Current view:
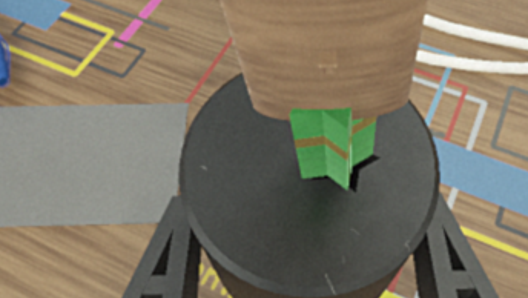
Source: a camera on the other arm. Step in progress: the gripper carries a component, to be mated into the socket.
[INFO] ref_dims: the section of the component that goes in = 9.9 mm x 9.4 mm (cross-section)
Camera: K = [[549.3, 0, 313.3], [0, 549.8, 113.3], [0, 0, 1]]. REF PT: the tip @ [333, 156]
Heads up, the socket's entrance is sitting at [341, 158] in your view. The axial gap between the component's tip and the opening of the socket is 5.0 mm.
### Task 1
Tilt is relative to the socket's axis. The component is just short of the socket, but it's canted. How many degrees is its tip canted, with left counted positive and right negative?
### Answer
-4.5°

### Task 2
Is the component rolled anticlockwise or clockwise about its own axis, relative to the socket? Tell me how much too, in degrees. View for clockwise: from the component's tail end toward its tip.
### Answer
clockwise, 0.2 deg

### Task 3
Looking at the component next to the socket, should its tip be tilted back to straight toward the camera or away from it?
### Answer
Its tip should be tilted back toward the camera.

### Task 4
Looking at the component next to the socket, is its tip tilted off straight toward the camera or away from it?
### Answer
Its tip is tilted off away from the camera.
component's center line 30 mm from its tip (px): [325, 18]
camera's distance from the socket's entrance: 7.9 cm
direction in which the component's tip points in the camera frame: [0.05, 0.46, 0.88]
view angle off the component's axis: 23.2 deg
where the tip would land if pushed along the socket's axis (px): [331, 171]
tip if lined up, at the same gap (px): [344, 143]
